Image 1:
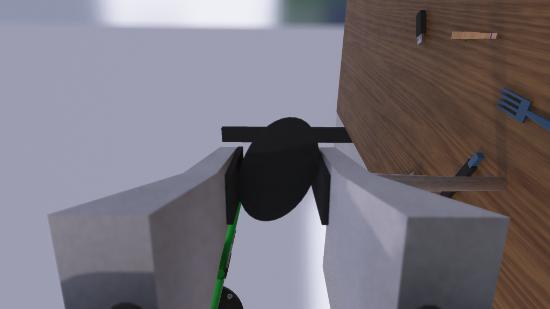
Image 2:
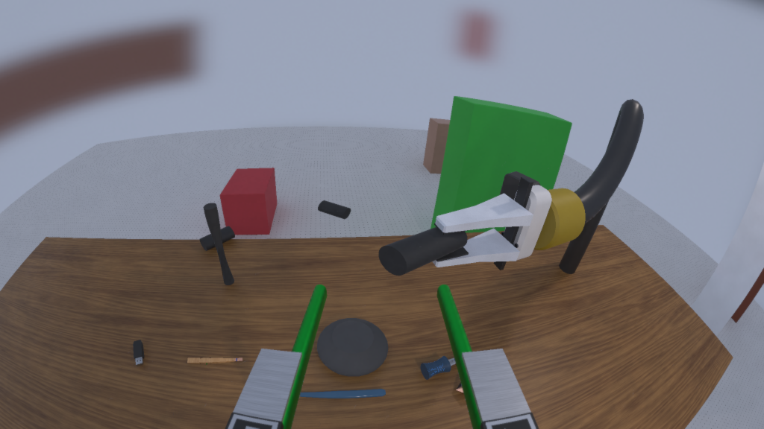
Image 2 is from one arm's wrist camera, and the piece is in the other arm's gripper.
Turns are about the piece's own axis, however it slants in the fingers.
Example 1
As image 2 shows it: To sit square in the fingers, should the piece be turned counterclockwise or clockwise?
clockwise
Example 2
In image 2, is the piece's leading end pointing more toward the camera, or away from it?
toward
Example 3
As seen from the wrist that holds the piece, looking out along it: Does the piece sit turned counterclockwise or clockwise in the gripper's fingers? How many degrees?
25° clockwise
